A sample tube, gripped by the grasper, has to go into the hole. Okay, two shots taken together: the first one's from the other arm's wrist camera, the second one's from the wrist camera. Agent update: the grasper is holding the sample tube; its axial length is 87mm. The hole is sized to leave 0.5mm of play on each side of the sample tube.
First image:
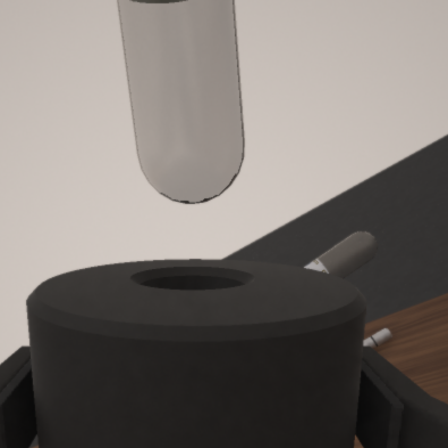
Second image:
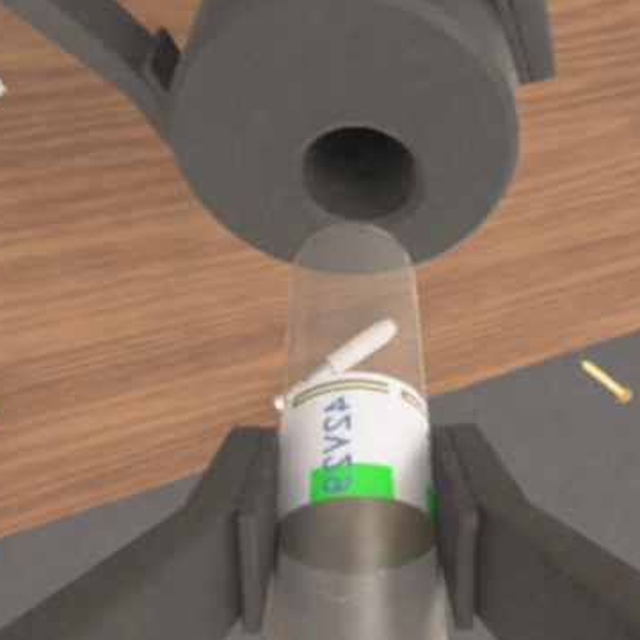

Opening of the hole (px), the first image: (192, 276)
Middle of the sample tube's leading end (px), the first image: (196, 202)
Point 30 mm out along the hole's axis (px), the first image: (192, 140)
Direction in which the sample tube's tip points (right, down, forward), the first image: [0.11, 0.95, 0.28]
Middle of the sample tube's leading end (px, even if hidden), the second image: (351, 245)
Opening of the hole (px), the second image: (358, 182)
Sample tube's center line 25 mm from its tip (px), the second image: (353, 336)
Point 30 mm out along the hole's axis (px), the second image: (347, 288)
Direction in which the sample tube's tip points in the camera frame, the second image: [-0.02, -0.78, 0.63]
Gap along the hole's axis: 16.7 mm
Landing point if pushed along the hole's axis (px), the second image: (357, 189)
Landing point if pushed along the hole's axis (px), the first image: (196, 275)
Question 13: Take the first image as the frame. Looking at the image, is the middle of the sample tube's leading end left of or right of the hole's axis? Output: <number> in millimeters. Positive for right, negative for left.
0.8
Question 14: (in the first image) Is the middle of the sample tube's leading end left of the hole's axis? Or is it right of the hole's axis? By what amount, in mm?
0.8 mm right
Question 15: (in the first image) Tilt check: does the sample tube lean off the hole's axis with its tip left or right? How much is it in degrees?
6 degrees right
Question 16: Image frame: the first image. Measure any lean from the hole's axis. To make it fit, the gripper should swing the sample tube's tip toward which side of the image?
Left
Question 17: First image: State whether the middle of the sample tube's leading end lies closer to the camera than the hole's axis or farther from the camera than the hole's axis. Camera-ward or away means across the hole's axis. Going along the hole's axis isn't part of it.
Farther
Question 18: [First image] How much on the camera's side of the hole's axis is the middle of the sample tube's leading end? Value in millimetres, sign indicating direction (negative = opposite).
-1.8
